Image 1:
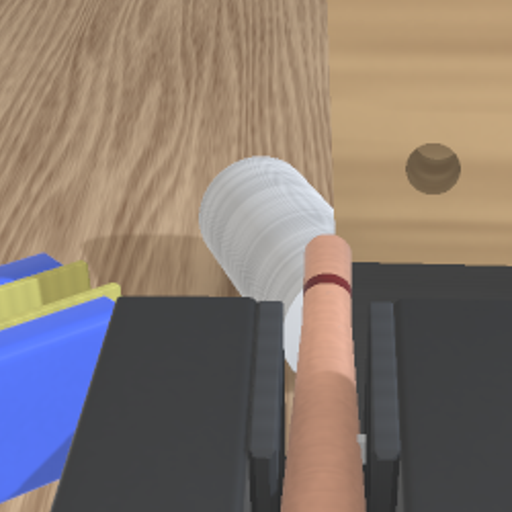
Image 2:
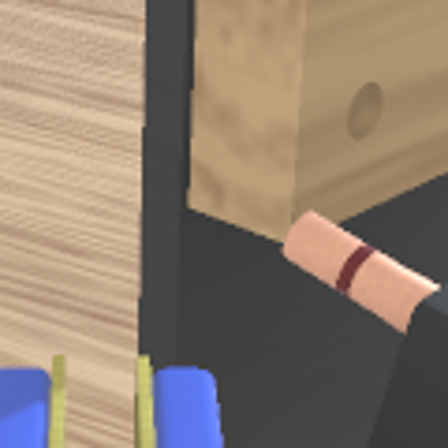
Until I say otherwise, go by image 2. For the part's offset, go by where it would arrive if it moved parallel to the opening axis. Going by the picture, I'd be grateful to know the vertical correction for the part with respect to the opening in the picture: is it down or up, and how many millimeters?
Up, 9.9 mm
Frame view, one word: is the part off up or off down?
down
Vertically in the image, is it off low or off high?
Low
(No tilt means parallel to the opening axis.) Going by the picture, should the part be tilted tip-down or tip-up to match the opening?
tip-down
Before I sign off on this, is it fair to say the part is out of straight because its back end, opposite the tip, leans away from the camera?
Yes
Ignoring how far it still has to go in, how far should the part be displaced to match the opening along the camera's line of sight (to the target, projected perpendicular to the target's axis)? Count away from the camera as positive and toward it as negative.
+4.6 mm
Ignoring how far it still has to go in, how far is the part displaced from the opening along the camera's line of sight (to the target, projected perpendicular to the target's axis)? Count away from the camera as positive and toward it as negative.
-4.6 mm
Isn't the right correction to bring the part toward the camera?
No
